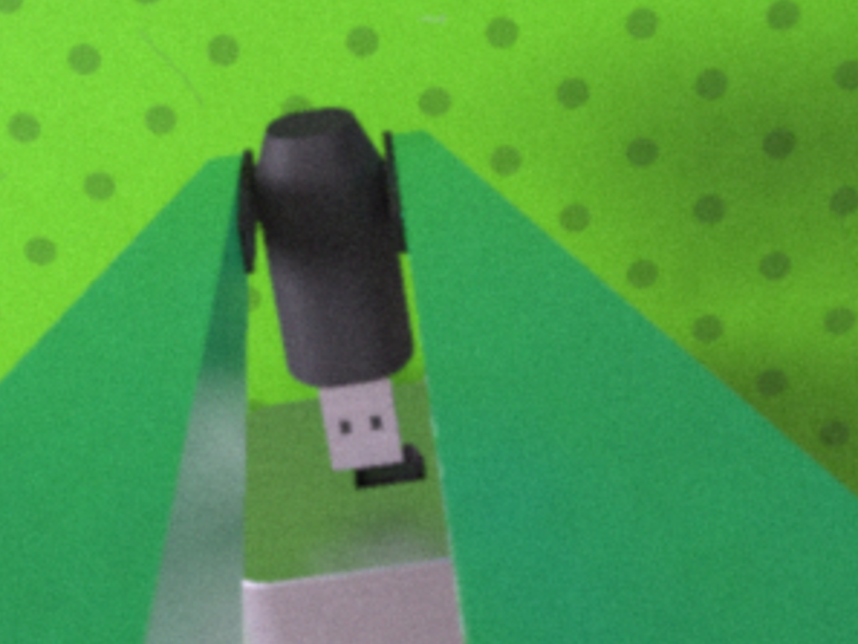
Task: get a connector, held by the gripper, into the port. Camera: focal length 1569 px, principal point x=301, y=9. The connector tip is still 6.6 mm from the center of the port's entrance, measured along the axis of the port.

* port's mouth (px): x=389, y=465
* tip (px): x=367, y=448
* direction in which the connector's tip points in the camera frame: [0.16, 0.94, 0.31]
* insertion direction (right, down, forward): [0.17, 0.93, 0.31]
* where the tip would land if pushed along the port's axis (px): x=376, y=496
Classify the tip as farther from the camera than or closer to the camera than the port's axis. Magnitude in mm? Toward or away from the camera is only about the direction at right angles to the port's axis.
closer, 5.6 mm
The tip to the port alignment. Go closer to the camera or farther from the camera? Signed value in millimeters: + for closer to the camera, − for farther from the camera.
-5.6
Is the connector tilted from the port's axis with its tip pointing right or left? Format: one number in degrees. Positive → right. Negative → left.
-0.7
